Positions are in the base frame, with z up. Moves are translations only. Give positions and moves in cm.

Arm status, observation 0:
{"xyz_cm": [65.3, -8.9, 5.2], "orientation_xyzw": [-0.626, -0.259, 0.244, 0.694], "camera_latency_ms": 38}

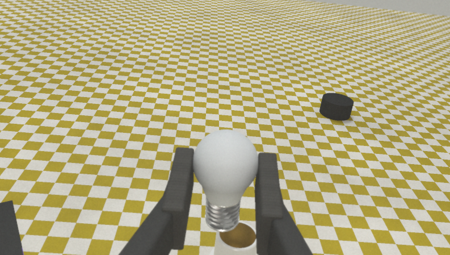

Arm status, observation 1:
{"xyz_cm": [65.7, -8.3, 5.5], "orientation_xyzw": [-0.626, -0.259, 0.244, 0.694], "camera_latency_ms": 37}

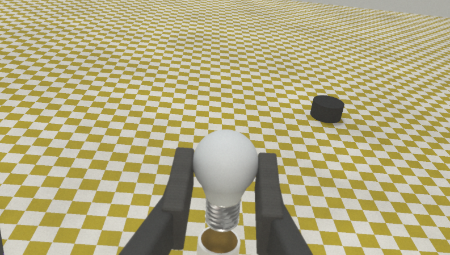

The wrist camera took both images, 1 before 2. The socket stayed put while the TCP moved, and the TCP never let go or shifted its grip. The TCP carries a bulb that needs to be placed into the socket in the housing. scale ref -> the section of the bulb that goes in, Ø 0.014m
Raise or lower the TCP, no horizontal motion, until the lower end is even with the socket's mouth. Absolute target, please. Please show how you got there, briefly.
Now at [65.7, -8.3, 5.5]
Move by [0.0, 0.0, -1.1]
x: 65.7 + 0.0 = 65.7
y: -8.3 + 0.0 = -8.3
z: 5.5 - 1.1 = 4.4
So: [65.7, -8.3, 4.4]

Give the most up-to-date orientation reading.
[-0.626, -0.259, 0.244, 0.694]

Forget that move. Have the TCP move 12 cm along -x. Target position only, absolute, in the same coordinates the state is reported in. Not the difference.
[53.7, -8.3, 5.5]

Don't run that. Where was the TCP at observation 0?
[65.3, -8.9, 5.2]
